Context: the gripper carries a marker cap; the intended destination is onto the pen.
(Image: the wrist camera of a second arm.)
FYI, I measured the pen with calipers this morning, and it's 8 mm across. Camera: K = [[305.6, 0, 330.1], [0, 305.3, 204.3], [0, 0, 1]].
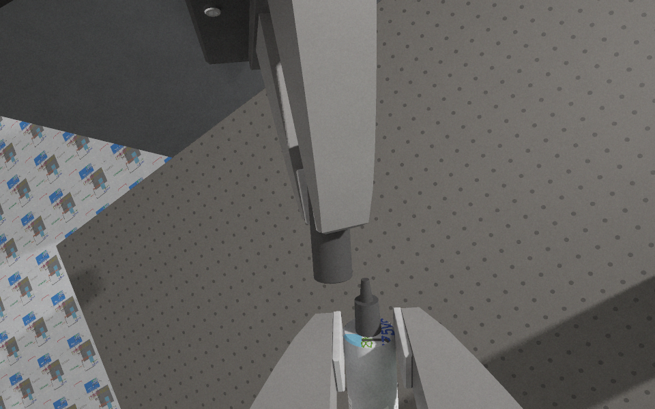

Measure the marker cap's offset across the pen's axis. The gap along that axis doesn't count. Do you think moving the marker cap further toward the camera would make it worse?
No
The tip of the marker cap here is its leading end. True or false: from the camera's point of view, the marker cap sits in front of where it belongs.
False
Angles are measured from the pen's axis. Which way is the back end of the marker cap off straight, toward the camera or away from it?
Away from the camera, by 5°.
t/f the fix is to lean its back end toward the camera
true
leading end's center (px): [333, 276]
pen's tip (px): [365, 279]
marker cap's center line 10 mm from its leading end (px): [331, 244]
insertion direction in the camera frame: [0.08, 0.98, 0.19]
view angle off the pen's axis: 65°
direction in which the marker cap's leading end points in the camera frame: [0.07, 0.99, 0.11]
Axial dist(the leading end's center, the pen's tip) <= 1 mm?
yes
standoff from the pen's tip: 1 mm
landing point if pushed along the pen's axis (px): [333, 278]
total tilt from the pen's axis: 5°
